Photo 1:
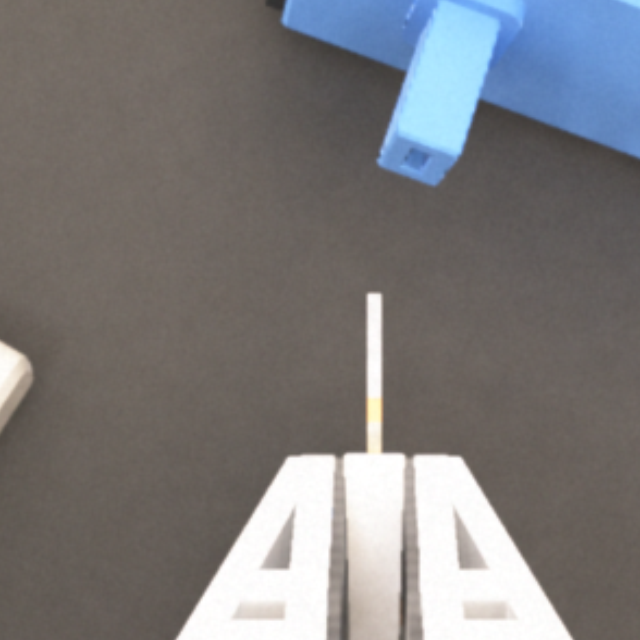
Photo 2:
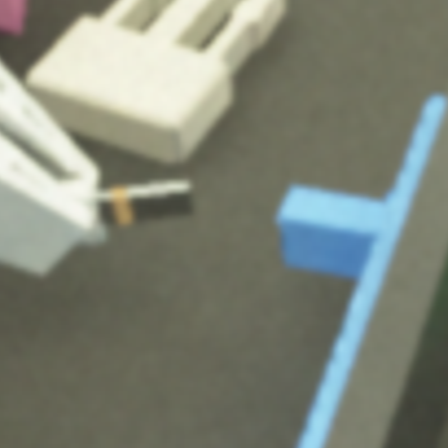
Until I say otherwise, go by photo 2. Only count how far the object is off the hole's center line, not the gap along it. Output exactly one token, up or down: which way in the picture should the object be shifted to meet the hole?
down
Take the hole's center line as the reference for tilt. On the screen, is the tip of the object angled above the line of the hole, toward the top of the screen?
Yes
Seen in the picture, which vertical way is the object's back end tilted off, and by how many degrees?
Down, 17°
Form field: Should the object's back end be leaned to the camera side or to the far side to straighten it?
The back end should be leaned 9° to the far side.
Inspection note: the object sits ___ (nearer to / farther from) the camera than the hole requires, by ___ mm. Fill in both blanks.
Nearer to, 1.4 mm
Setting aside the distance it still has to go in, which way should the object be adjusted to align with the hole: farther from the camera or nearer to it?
Farther
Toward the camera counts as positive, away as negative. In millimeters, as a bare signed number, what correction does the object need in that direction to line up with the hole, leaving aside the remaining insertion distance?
-1.4
